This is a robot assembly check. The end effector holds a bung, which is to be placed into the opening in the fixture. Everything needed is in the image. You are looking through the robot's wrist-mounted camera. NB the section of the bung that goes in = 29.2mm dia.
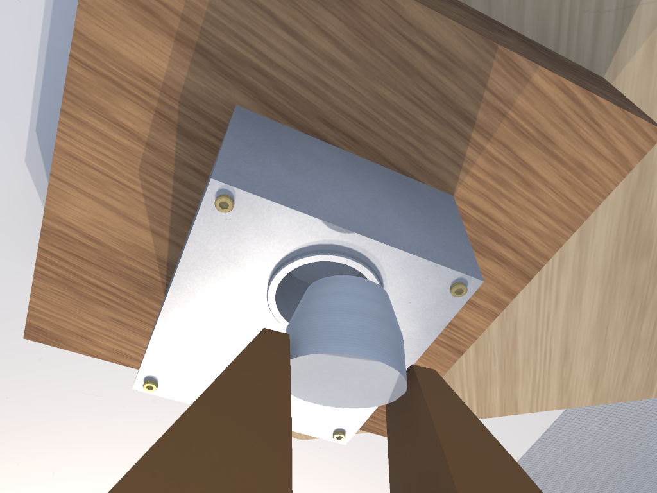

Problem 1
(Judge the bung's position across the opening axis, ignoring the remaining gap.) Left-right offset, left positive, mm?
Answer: -6.2 mm
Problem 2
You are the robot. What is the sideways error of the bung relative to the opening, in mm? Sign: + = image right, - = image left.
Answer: +6.2 mm
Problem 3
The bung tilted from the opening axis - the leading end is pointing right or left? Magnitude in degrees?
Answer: 6° right
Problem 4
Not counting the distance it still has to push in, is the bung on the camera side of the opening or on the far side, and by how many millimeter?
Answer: On the camera side, 14.4 mm.
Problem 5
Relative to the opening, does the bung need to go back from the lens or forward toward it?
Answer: Back from the lens, 14.4 mm.
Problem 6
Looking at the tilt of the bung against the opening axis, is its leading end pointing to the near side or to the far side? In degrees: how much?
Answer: 15° to the near side
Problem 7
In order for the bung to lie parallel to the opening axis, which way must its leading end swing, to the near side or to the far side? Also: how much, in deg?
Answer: 15° to the far side
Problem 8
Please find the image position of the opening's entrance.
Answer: (324, 299)
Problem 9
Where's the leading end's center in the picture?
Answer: (347, 299)
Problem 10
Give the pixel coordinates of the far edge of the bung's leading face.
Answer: (347, 320)
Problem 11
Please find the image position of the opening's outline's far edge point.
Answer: (326, 334)
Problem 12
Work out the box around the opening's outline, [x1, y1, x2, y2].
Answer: [275, 261, 374, 334]
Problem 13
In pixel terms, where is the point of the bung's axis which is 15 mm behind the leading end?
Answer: (343, 351)
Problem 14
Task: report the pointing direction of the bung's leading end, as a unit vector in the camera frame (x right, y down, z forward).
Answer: [0.09, -0.79, 0.61]
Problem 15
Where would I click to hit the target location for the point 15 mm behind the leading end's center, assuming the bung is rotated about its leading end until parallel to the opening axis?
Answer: (349, 342)
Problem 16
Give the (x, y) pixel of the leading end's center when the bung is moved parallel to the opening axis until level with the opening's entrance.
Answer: (345, 262)
